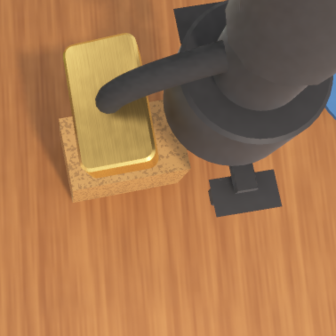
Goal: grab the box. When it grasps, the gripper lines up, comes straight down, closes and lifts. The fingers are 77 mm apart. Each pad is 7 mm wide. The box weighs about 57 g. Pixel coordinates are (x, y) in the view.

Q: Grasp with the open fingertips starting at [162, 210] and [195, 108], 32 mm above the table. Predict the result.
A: It slips out as the fingers close.
